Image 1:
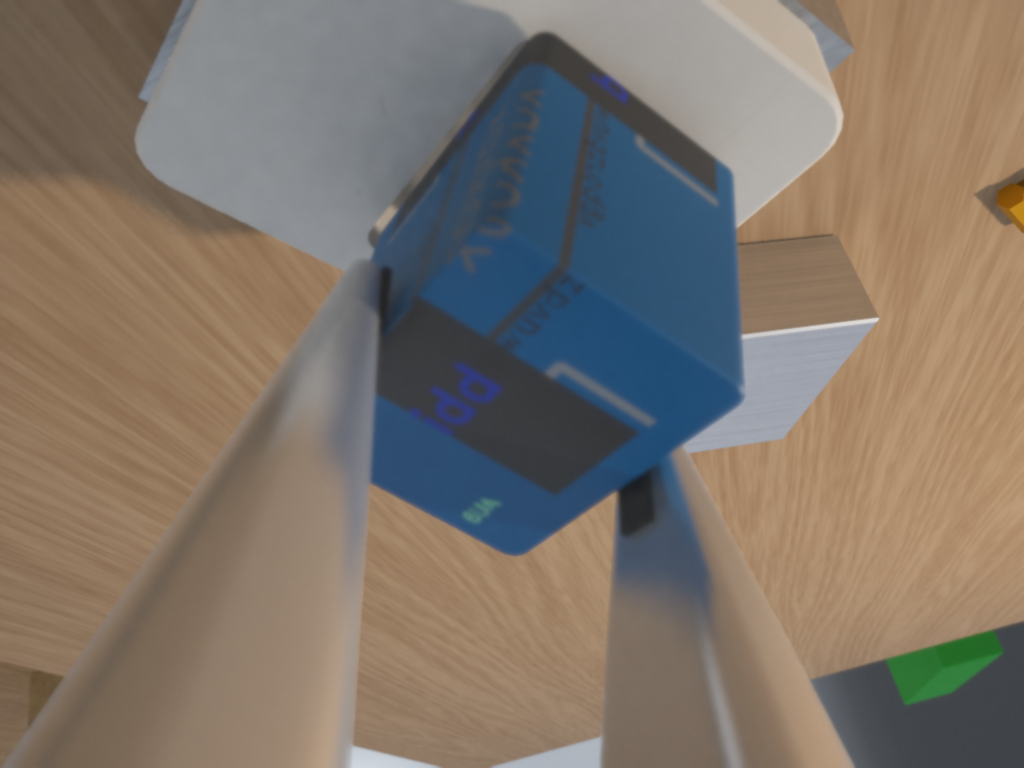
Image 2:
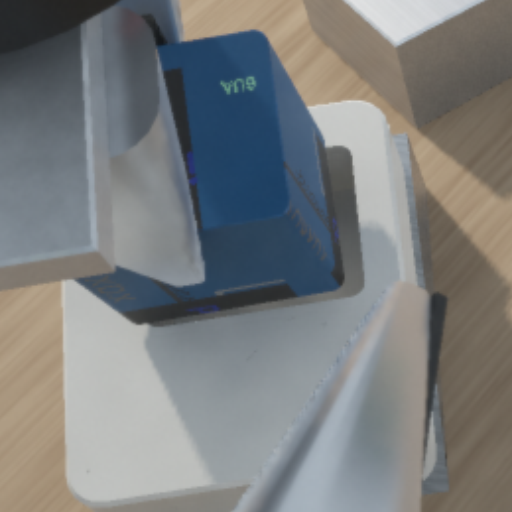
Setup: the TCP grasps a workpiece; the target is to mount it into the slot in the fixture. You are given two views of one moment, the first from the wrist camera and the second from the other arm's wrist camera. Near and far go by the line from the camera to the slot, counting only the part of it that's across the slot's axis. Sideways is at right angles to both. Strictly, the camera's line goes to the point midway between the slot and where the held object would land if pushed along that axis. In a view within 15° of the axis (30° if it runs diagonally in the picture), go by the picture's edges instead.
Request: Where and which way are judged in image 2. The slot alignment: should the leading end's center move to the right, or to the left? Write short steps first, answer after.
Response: Leading end at [226, 226], slot at [249, 234]
Gap along the axis ≈ 4.3 mm
Pushed straight in, it lands at [233, 237]
Its miss has a component of 15.3 px to the left
Scale that way ≈ 5.2 px/mm
Offset = 15.3 / 5.2 = 2.9 mm
So: right
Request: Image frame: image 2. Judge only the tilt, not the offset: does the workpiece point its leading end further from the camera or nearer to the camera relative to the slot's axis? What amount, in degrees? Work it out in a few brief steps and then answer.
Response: Leading end at [226, 226]
20 mm back along its center line: [192, 187]
If it were straight, that would be at [191, 171]
The difference has a component of 14.0 px nearer to the camera
At about 4.83 px/mm, that's 14.0 / 4.83 = 2.9 mm
Its tail end leans asin(2.9 / 20) = 8° that way, so its leading end points further from the camera
So: 8° further
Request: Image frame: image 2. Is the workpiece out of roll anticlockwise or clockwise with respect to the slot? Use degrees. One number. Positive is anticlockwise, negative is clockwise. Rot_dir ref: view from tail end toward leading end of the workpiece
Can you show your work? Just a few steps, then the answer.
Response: Across its leading end, its midline runs from [118, 245] to [334, 207]
Matched to the slot, that would run from [118, 243] to [334, 209]
So it's rolled about 1° anticlockwise
So: 1
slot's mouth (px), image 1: [533, 205]
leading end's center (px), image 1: [547, 210]
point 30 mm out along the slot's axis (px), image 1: [534, 361]
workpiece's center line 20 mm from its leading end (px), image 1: [528, 301]
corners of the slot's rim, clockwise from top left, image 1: [527, 30], [723, 164], [538, 332], [360, 242]
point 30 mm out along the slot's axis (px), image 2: [198, 150]
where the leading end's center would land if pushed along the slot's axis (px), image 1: [546, 190]
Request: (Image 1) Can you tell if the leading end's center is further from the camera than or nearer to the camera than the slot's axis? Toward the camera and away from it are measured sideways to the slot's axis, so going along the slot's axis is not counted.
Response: nearer
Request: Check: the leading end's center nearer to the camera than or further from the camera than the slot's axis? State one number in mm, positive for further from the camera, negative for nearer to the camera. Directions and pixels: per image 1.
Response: -2.6
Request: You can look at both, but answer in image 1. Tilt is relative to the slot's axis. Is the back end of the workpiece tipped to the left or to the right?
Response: left
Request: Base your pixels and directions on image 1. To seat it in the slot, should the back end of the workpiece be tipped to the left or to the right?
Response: right
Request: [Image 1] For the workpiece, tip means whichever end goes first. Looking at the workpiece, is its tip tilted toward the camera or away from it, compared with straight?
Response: away
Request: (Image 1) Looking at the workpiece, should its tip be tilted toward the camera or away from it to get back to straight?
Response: toward
